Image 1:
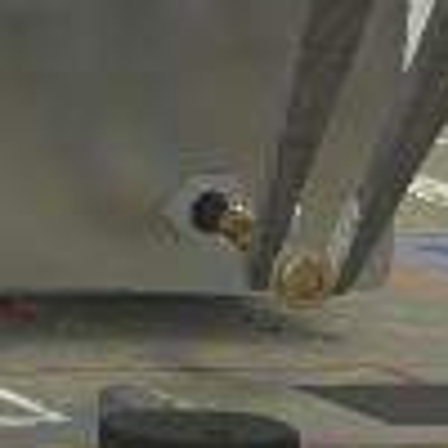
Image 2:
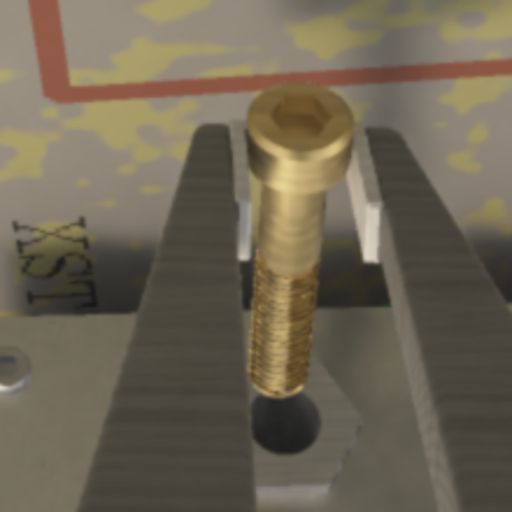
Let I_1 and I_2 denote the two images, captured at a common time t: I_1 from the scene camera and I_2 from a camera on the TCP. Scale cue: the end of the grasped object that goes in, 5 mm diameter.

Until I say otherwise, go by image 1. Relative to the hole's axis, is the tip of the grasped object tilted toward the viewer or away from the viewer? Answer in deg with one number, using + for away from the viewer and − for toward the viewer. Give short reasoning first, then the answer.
Tip at [235, 222]
30 mm back along its center line: [307, 282]
If it were straight, that would be at [311, 250]
The difference has a component of 9.6 px away from the viewer
At about 6.83 px/mm, that's 9.6 / 6.83 = 1.4 mm
Its back end leans asin(1.4 / 30) = 3° that way, so its tip points toward the viewer
Answer: -3
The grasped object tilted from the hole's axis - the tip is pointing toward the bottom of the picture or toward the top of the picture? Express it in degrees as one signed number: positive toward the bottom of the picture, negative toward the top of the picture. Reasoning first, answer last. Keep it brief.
Tip at [235, 222]
30 mm back along its center line: [307, 282]
If it were straight, that would be at [311, 250]
The difference has a component of 31.1 px toward the bottom of the picture
At about 7.4 px/mm, that's 31.1 / 7.4 = 4.2 mm
Its back end leans asin(4.2 / 30) = 8° that way, so its tip points toward the top of the picture
Answer: -8
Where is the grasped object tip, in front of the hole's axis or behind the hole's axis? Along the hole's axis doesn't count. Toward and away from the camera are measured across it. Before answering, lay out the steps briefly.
Image 1: tip at [235, 222], hole at [210, 212]
Image 2: tip at [277, 374], hole at [283, 420]
Let g be the gap along the axis, d the offset away from image 1's camera, and s the offset downward in image 1
s ≈ 0.0 mm
In image 1 it looks 3.7 mm out along the axis: 0.36 g + 0.93 d = 3.7
In image 2 it looks 3.6 mm out along the axis: 0.45 g + 0.1 d + 0.89 s = 3.6
Solving: g = 7.8 mm, d = 1.0 mm
Answer: behind
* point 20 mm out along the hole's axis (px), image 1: [259, 231]
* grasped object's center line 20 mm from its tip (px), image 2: [292, 212]
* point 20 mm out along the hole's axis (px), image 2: [301, 301]
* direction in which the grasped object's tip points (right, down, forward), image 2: [-0.01, 0.76, 0.66]
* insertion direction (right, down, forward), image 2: [-0.01, 0.65, 0.76]
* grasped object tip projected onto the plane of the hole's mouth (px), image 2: [271, 416]
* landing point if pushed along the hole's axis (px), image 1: [217, 215]
